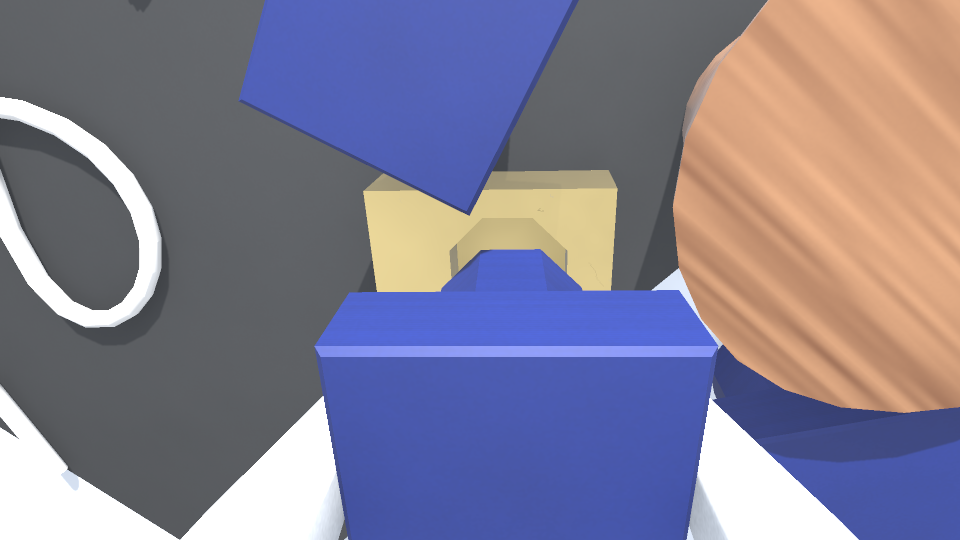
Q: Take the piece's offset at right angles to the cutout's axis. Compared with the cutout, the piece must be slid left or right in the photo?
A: Left
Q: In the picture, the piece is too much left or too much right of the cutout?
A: Too much right
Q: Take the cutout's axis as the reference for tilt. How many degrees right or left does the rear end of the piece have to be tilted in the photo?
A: 3.2° left.
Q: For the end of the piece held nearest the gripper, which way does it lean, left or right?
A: right
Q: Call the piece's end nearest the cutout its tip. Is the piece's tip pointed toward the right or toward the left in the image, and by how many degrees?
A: Toward the left, 3.2°
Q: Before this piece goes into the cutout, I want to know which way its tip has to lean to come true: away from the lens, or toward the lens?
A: Toward the lens
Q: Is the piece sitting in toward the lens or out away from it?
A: in
